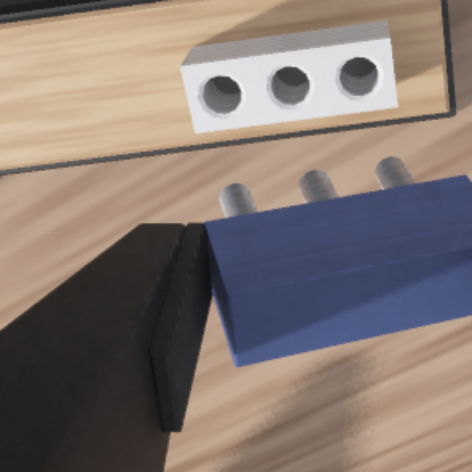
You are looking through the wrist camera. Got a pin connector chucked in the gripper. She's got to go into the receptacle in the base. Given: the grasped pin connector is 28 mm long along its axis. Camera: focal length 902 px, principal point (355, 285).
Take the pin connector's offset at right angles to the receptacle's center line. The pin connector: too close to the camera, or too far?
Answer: Too far
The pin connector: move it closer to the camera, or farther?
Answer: Closer
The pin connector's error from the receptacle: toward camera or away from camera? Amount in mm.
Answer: Away from camera, 6.0 mm.
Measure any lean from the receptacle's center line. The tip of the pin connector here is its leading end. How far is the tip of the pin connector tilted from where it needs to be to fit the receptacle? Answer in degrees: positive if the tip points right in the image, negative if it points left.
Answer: -19°
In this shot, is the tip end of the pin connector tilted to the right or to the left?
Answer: It's tilted to the left.
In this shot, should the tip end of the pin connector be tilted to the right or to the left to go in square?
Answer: It should be tilted to the right.
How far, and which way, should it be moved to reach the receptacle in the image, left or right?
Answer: 5.7 mm left
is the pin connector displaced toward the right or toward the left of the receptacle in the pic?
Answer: toward the right
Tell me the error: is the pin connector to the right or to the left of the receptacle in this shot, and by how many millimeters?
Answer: To the right, 5.7 millimeters
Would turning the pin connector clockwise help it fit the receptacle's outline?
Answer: No.
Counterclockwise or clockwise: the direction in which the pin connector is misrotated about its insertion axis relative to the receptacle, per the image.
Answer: clockwise
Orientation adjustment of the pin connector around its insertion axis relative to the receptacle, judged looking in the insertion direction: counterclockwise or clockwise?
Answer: counterclockwise
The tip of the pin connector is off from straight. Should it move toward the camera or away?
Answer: away
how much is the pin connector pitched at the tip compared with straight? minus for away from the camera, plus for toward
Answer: +11°
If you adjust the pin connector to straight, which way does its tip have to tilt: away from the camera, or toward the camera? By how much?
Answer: Away from the camera, 11 degrees
